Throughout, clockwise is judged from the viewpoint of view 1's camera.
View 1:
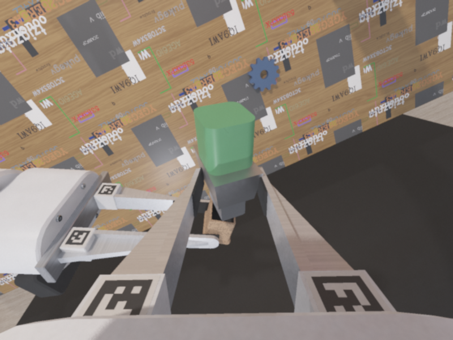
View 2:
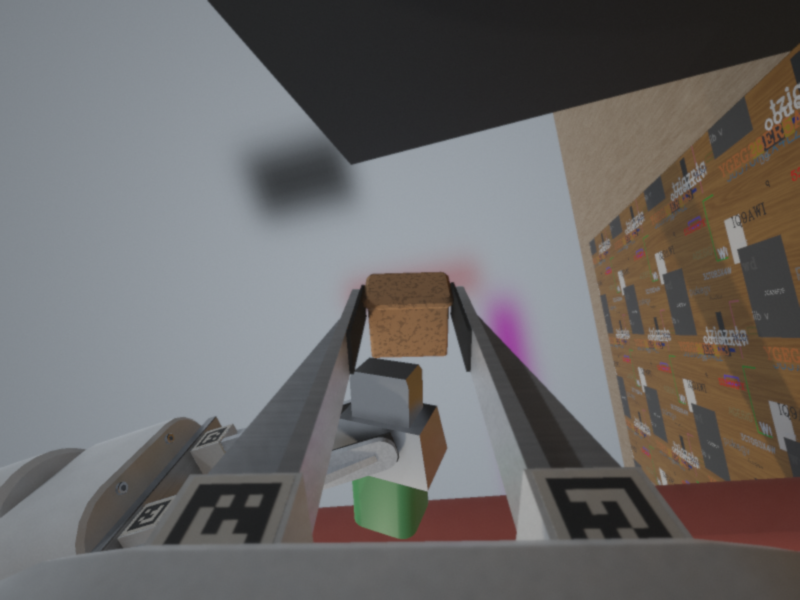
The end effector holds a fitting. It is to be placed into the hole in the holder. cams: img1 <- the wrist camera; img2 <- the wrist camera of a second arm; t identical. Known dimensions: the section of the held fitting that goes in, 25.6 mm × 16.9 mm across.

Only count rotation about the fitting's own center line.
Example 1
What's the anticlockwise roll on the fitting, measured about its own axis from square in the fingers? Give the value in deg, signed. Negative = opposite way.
21

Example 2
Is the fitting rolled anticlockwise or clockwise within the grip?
anticlockwise
